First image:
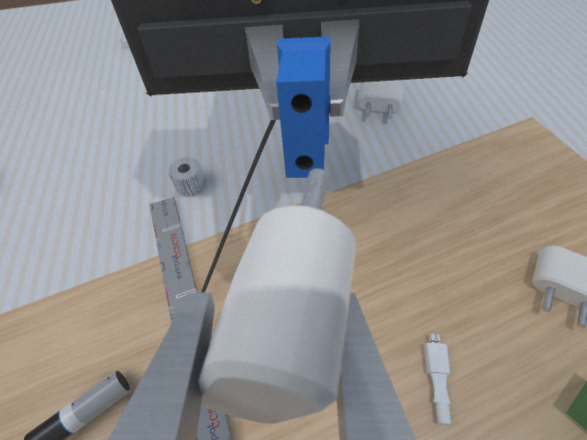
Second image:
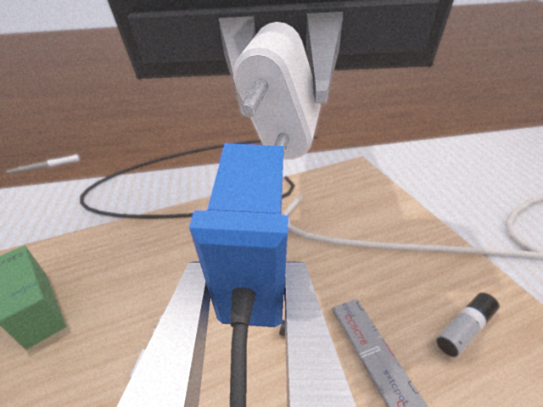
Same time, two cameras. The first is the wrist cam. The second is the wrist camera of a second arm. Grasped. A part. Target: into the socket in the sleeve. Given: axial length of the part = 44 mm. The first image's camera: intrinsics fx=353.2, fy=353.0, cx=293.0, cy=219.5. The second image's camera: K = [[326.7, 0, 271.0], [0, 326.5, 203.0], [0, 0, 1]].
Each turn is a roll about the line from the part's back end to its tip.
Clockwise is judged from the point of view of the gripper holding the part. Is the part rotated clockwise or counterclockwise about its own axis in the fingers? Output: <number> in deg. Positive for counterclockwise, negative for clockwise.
-19
